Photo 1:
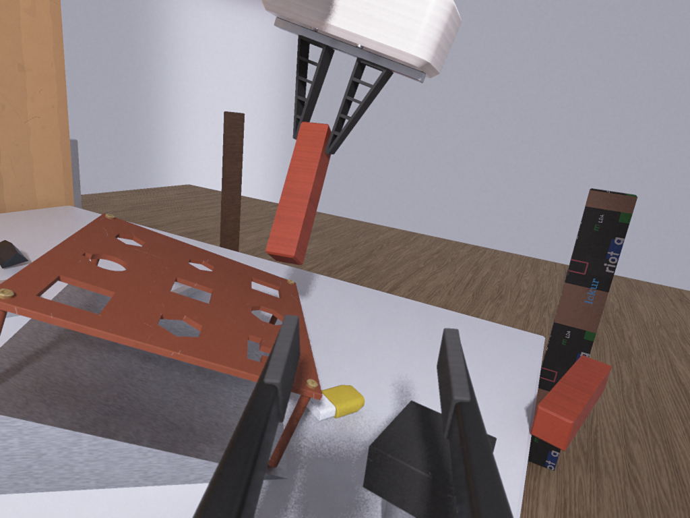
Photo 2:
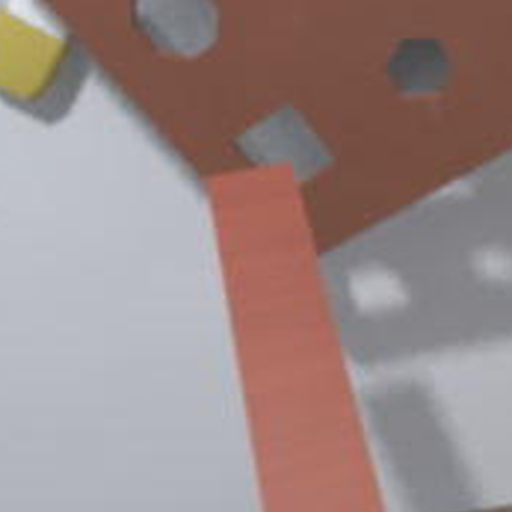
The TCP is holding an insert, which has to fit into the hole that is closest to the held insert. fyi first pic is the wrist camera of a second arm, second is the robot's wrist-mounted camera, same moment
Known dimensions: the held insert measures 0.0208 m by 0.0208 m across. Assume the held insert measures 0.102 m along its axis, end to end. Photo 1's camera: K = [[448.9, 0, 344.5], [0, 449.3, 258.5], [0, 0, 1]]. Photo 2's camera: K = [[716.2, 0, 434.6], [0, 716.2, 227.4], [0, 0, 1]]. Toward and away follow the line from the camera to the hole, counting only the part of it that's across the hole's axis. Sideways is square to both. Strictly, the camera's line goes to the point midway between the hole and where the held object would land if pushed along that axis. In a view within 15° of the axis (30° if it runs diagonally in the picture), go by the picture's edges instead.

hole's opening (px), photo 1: (266, 287)
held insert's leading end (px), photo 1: (284, 259)
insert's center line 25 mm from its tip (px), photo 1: (293, 225)
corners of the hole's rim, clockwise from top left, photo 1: (251, 277), (280, 287), (281, 298), (251, 288)
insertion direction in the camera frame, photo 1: [-0.42, 0.88, 0.21]
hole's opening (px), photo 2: (284, 152)
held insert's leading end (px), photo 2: (253, 193)
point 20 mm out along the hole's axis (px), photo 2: (270, 184)
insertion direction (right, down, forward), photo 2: [0.00, -0.51, 0.86]
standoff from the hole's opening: 24 mm
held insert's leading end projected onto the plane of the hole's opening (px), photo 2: (271, 154)
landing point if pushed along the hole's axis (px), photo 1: (270, 290)

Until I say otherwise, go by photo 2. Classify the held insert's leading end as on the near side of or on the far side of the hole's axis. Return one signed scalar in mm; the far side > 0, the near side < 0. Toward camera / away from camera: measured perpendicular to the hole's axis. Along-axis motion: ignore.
2

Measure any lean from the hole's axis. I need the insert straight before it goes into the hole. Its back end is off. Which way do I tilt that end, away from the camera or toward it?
Toward the camera.

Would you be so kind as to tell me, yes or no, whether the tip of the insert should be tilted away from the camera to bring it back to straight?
Yes

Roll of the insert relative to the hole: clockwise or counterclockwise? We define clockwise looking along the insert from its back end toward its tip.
clockwise

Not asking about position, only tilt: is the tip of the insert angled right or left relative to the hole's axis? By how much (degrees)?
26° left

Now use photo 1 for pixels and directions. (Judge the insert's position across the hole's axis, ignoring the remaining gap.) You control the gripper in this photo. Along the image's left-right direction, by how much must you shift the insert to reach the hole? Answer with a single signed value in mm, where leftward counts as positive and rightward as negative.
+3 mm
